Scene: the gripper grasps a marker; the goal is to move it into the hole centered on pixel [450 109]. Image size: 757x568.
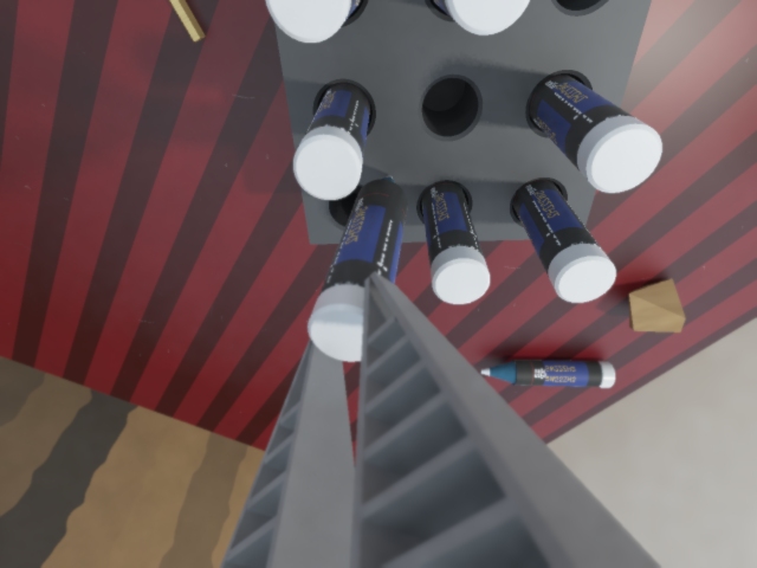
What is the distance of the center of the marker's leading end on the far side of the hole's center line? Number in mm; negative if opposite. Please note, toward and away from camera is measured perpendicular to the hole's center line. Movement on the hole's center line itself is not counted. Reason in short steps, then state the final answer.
Leading end at (389,177), hole at (450,109)
Gap along the axis ≈ 1.7 mm
Pushed straight in, it lands at (389,175)
Its miss has a component of 52.9 px further from the camera
Scale that way ≈ 2.58 px/mm
Offset = 52.9 / 2.58 = 20.5 mm
Answer: 20.5
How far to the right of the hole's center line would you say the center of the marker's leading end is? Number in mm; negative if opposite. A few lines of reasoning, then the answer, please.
Leading end at (389,177), hole at (450,109)
Gap along the axis ≈ 1.7 mm
Pushed straight in, it lands at (389,175)
Its miss has a component of 69.9 px to the left
Scale that way ≈ 2.64 px/mm
Offset = 69.9 / 2.64 = 26.5 mm
Answer: -26.5
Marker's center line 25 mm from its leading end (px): (381,206)
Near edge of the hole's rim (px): (447,79)
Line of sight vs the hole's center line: 16°
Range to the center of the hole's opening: 17.0 cm
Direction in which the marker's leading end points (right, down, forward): [0.14, -0.61, 0.78]
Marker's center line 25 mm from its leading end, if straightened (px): (389,205)
